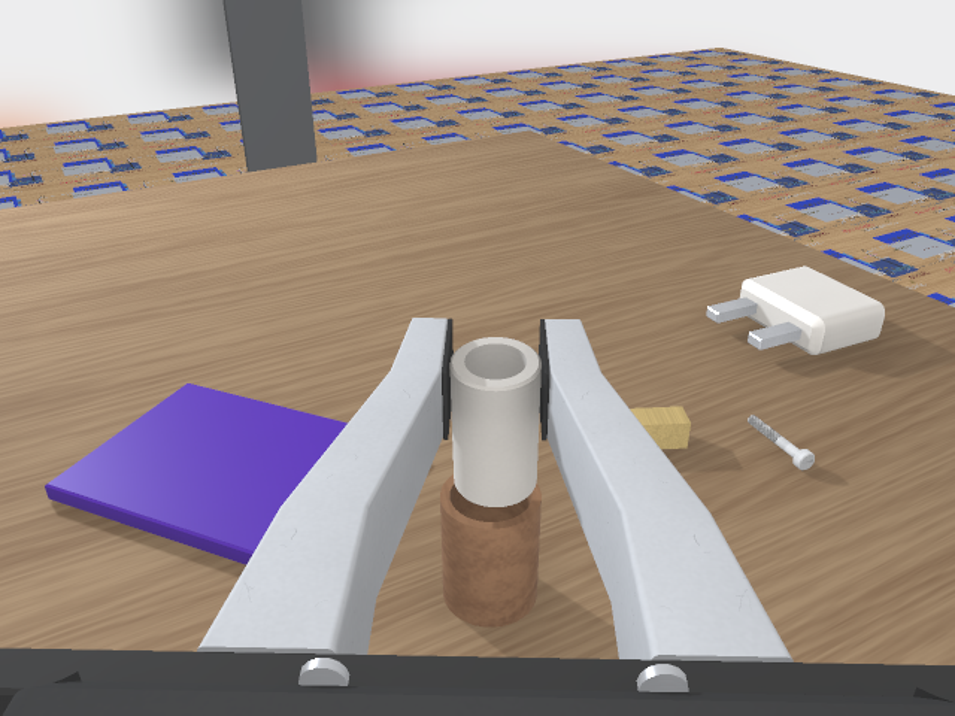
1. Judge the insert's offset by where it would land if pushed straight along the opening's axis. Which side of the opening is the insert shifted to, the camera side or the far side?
The camera side, 1.3 mm.
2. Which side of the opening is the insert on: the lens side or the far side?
the lens side
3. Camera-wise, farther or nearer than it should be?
Nearer
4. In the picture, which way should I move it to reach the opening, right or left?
left
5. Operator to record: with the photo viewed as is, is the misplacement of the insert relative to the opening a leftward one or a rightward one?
Rightward
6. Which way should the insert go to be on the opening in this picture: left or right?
left
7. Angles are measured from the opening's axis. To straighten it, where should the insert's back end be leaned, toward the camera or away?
It should be leaned away from the camera.
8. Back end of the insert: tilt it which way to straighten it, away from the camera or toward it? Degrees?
Away from the camera, 5°
